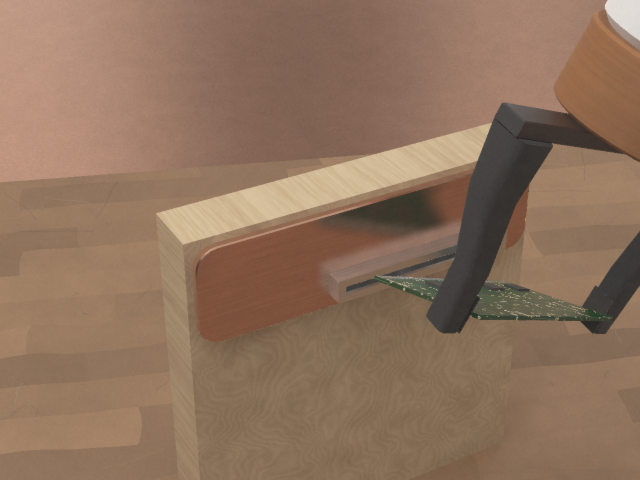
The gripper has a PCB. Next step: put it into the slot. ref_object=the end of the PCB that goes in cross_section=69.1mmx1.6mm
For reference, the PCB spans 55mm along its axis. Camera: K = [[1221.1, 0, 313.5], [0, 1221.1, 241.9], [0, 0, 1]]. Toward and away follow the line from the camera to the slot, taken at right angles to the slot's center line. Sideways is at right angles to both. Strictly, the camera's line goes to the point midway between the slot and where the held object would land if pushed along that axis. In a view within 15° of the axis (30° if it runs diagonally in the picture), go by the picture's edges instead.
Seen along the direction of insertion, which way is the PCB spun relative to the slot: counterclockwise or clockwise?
It's spun clockwise.
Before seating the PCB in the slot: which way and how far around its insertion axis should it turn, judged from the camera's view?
counterclockwise 21.7°
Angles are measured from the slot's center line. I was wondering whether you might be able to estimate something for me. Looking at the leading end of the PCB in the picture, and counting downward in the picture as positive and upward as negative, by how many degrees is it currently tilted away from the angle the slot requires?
+15.4°
